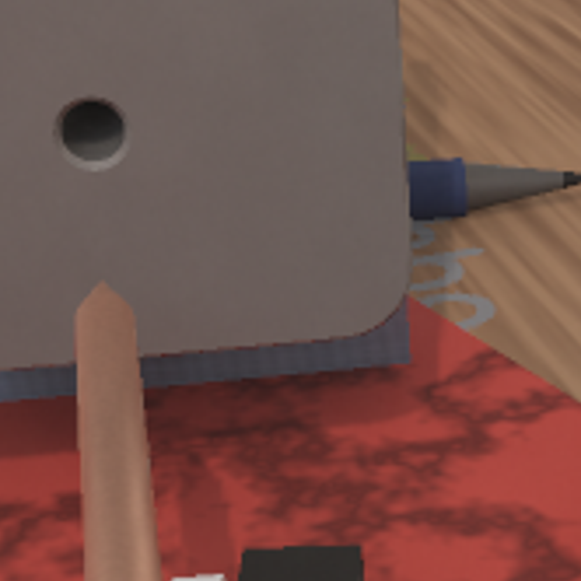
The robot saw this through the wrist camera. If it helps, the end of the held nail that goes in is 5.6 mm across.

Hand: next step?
Tilt the held nail's back end 4 degrees left, pivoting on its tip. Move the held nail 2.6 mm left and 8.7 mm toward the camera. Then guide it straight in.
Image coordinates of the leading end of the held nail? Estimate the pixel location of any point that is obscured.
[101, 285]
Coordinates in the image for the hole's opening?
[92, 134]
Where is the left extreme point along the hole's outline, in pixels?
[60, 129]
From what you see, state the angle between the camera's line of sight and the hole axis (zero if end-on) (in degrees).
20 degrees
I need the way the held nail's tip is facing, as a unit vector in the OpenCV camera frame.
[-0.15, -0.46, 0.88]
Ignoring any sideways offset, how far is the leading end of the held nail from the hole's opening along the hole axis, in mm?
18.7 mm
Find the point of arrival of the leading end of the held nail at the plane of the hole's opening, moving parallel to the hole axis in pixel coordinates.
[108, 212]
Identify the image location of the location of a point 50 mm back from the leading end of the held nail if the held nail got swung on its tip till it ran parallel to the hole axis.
[75, 565]
